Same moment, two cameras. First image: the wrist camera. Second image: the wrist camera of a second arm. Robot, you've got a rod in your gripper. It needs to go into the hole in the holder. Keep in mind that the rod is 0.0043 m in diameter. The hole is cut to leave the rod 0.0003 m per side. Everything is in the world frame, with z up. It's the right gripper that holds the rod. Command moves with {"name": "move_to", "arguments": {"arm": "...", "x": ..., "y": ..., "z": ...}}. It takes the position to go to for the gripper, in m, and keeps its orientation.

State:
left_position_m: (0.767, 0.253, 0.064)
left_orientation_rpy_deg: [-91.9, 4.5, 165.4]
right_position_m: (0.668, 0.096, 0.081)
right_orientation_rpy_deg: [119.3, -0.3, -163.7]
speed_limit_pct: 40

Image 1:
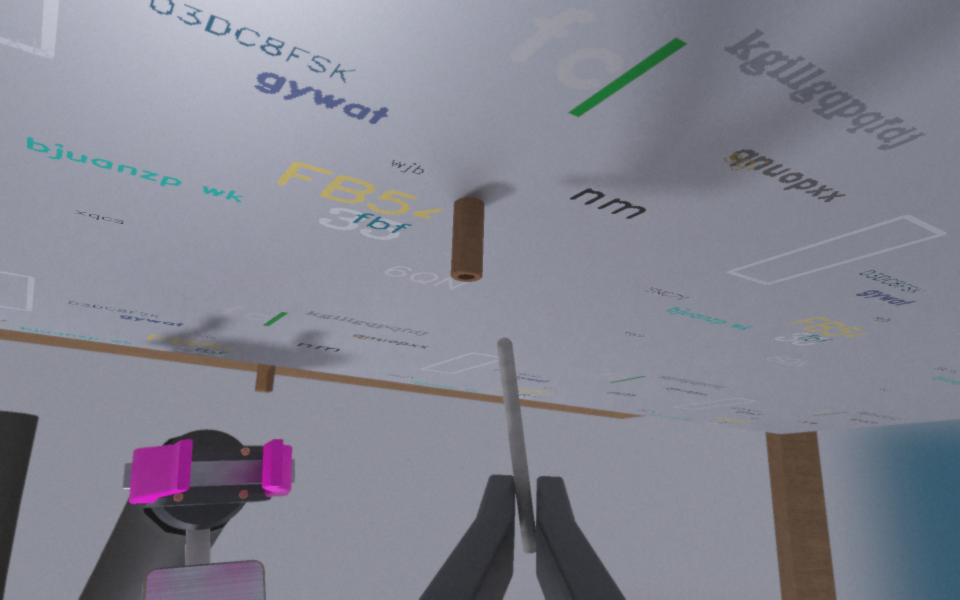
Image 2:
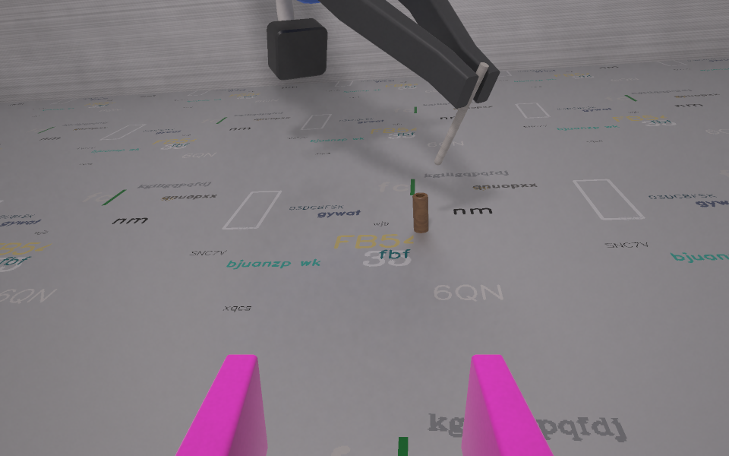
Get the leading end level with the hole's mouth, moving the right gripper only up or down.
{"name": "move_to", "arguments": {"arm": "right", "x": 0.668, "y": 0.096, "z": 0.065}}
